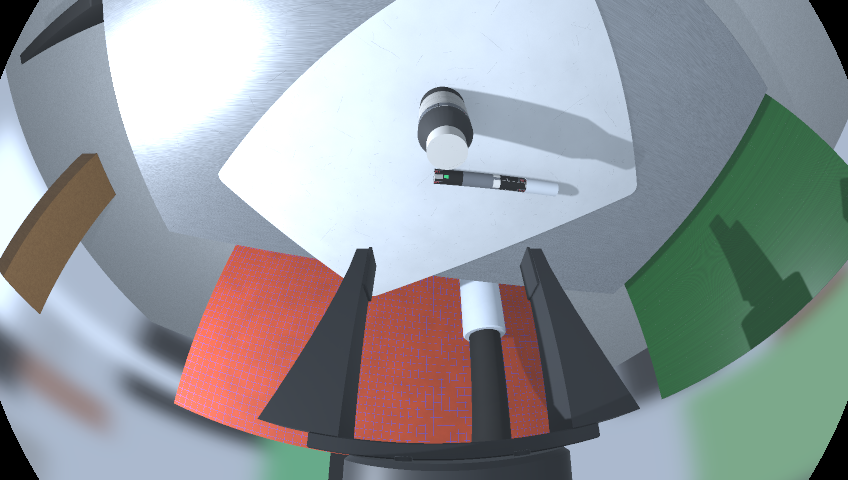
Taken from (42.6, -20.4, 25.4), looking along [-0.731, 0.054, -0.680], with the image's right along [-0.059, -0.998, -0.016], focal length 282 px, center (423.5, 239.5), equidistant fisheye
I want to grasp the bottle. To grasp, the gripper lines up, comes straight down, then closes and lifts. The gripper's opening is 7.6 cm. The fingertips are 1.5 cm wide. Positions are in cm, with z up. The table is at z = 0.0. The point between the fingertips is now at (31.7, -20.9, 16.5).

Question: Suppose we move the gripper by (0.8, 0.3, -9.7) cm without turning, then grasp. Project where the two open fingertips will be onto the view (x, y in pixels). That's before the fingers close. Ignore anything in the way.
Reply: (388, 148) and (490, 149)

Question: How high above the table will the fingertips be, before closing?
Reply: 6.8 cm

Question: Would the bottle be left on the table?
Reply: No.

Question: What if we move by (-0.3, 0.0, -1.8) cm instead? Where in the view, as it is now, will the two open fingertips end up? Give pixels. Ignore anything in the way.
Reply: (379, 234) and (515, 235)

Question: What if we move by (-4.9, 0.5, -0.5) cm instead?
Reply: (382, 298) and (498, 297)
